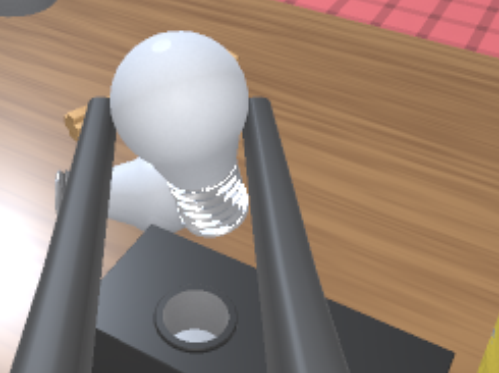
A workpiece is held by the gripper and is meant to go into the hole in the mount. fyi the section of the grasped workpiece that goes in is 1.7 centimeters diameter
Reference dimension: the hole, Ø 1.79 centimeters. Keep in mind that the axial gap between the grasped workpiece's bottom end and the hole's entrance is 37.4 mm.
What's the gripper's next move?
Tilt the workpiece's top 14° right and 5° away from the camera, pivoting on its lower end. Move the workpiece 4.2 mm left. Then guide it straight in.
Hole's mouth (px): (195, 315)
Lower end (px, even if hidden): (215, 212)
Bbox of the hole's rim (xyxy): [162, 290, 228, 342]
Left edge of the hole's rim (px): (162, 314)
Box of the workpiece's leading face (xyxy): [184, 188, 246, 237]
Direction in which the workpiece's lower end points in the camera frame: [0.24, 0.73, 0.64]
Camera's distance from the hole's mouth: 20.9 cm
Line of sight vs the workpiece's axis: 43°
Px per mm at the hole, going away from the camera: 2.9
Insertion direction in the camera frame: [0.00, 0.80, 0.60]
